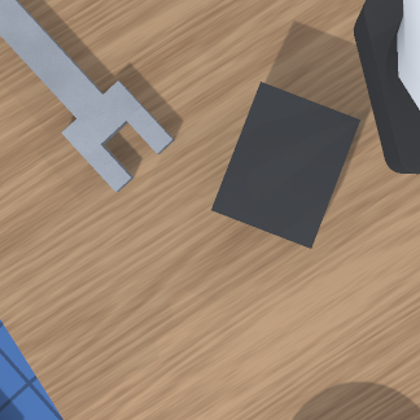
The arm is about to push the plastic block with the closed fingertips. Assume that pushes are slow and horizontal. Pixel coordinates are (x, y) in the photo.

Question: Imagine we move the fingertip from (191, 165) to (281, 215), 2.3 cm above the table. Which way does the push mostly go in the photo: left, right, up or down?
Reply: right

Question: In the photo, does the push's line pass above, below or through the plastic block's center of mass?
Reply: Below it

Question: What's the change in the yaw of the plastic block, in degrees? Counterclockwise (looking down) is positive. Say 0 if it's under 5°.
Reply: 51
